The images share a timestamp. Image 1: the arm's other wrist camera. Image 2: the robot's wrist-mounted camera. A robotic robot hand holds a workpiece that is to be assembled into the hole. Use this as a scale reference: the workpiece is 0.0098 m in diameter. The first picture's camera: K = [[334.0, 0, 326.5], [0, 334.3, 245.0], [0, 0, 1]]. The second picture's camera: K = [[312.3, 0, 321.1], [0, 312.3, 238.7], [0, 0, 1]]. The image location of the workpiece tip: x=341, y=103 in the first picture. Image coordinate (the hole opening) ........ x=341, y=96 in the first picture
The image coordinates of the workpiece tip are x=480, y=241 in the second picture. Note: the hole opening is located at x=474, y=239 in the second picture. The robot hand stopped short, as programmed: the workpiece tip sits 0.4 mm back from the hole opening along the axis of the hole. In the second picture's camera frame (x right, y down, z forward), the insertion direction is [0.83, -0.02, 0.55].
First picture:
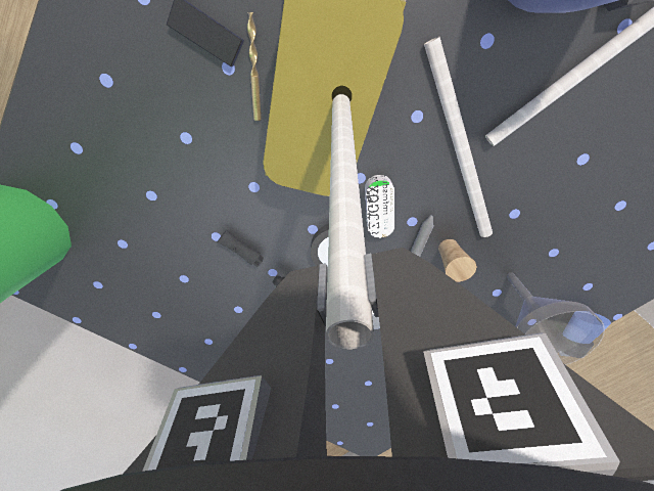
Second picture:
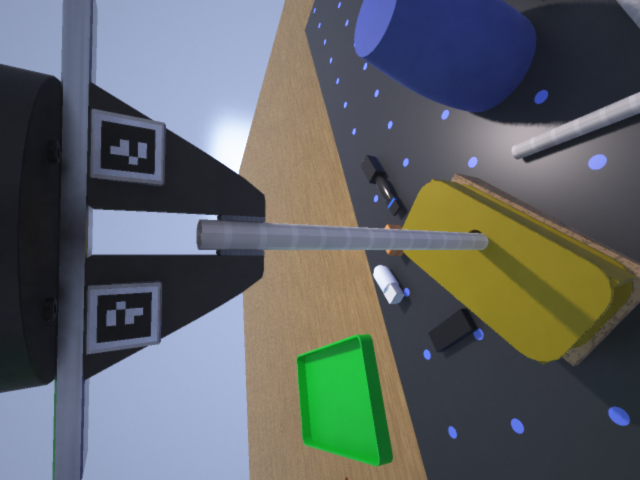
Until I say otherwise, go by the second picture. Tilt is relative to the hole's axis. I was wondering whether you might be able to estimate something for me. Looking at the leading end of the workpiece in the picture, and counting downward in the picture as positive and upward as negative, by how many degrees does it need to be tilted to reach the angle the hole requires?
-3°

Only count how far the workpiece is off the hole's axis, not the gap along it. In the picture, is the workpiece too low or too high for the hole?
It's too low in the picture.

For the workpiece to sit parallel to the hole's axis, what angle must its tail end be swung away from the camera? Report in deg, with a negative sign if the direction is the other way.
-2

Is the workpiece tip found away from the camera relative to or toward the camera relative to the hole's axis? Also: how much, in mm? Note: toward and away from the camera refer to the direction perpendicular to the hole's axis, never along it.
3.4 mm toward

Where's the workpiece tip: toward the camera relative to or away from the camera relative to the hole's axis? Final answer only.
toward
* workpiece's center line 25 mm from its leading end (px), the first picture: x=341, y=118
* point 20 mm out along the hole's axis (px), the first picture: x=341, y=109
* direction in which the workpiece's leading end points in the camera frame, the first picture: [0.02, -0.63, 0.77]
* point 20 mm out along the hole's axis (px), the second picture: x=454, y=240
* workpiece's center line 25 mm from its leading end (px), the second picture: x=452, y=241
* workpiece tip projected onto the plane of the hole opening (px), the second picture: x=480, y=241
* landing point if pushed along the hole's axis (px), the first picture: x=341, y=103

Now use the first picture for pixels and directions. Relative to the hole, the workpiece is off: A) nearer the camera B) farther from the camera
B

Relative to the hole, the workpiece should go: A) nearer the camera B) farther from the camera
A
